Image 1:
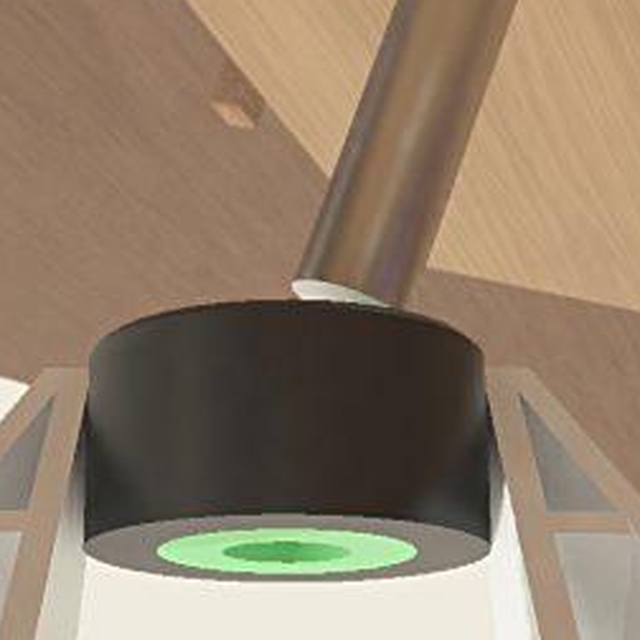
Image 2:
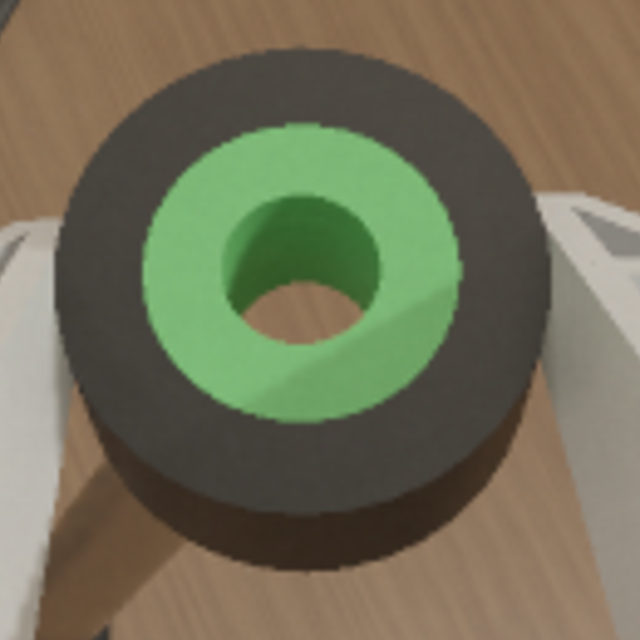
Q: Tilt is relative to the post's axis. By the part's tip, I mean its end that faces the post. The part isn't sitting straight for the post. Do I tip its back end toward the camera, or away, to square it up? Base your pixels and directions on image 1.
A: Away

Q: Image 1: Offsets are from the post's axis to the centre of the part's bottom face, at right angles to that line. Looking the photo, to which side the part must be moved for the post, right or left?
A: Right

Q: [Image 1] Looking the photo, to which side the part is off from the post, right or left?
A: Left

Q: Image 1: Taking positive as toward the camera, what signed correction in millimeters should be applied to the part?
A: +1.6 mm

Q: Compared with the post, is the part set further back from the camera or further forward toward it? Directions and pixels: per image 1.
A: Further back

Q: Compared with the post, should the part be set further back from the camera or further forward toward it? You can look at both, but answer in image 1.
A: Further forward

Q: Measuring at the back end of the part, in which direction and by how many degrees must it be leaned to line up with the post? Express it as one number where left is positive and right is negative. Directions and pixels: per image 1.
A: +19°
